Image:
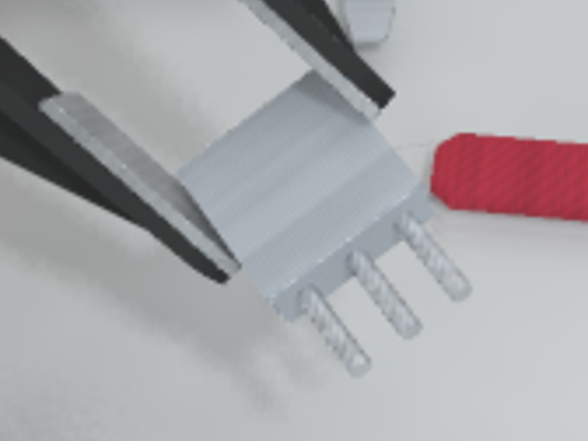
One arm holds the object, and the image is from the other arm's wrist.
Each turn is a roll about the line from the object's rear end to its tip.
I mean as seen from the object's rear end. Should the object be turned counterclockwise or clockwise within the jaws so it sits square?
clockwise
